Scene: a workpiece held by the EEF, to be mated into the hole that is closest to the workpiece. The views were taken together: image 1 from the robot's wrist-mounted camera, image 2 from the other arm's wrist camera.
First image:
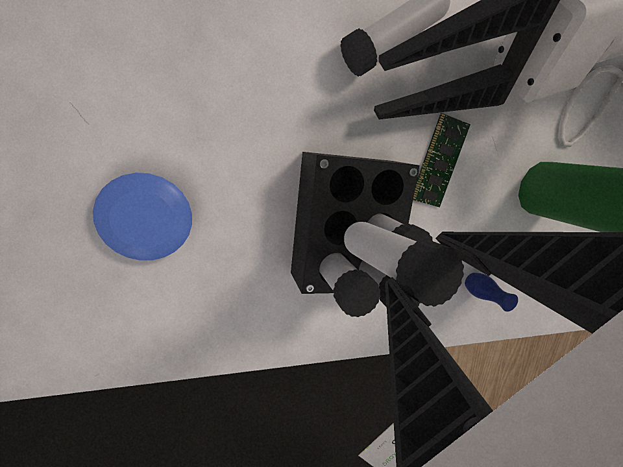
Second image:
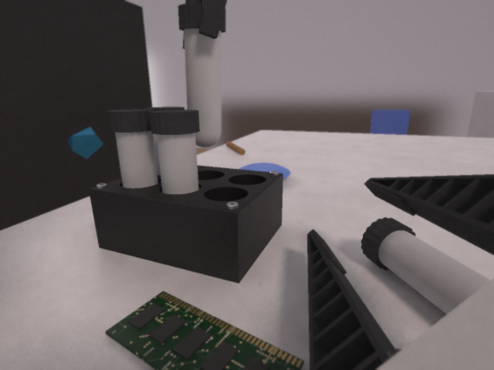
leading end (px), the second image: (205,146)
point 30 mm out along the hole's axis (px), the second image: (204,133)
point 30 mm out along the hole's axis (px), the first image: (356,240)
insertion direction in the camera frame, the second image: [0.01, 0.95, 0.30]
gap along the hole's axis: 21.0 mm
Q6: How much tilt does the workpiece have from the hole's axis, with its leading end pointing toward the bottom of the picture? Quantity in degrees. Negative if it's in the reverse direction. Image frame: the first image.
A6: +4
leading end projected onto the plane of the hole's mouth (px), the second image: (206,175)
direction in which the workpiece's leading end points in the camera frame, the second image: [-0.03, 0.93, 0.37]
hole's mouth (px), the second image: (206,174)
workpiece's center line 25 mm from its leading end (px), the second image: (204,110)
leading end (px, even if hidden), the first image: (353,235)
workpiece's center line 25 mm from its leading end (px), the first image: (371,244)
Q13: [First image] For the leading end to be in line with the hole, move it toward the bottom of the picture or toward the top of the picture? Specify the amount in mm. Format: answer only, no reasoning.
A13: 0.6 mm down
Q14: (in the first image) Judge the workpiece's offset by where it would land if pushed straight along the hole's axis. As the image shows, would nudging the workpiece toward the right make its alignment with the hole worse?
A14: Yes
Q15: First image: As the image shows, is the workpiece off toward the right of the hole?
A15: Yes
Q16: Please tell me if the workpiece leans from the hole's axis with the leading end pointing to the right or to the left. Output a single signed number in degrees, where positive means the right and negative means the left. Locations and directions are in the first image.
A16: -4
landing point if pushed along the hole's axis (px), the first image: (343,227)
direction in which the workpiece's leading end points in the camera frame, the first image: [-0.32, -0.21, 0.92]
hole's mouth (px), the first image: (341,228)
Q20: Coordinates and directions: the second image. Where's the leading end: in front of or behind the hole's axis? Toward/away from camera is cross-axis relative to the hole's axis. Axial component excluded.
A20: in front
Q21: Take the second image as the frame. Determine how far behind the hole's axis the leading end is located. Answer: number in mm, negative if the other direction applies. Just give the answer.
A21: -1.6
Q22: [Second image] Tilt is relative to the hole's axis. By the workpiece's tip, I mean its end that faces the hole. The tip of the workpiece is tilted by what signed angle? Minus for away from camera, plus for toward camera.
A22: -5°
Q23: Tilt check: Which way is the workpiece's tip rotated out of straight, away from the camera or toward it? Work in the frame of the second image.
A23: The tip is rotated 5° away from the camera.
